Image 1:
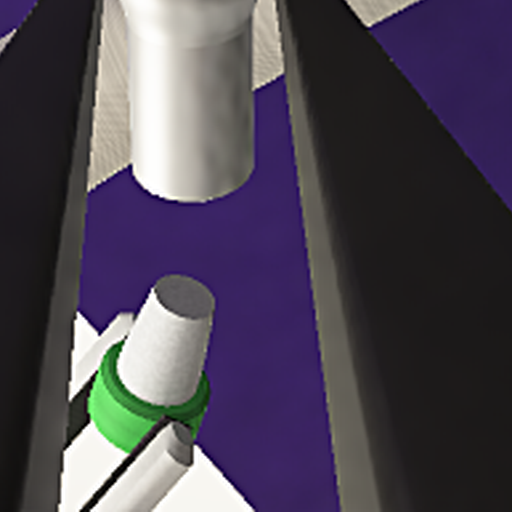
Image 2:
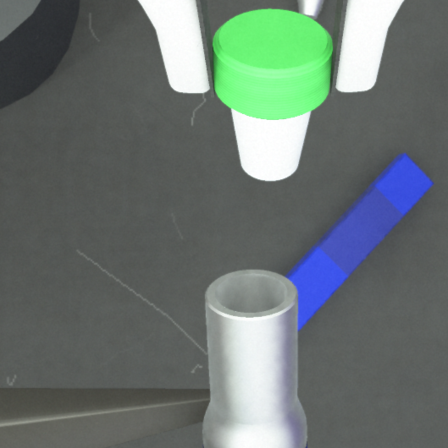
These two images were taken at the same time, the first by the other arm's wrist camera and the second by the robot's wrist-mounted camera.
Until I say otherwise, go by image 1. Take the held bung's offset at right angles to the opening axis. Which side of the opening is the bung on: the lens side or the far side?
the far side
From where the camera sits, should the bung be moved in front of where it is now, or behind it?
in front
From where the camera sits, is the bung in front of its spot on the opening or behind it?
behind
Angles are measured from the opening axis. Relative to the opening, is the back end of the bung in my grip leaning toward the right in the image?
No
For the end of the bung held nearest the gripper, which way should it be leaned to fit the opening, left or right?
right
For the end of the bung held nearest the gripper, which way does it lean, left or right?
left
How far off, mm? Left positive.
2 mm
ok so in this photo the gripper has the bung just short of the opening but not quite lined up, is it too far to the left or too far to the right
too far to the left
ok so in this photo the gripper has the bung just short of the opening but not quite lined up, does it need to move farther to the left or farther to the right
farther to the right
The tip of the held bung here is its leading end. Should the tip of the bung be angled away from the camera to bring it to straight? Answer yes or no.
no
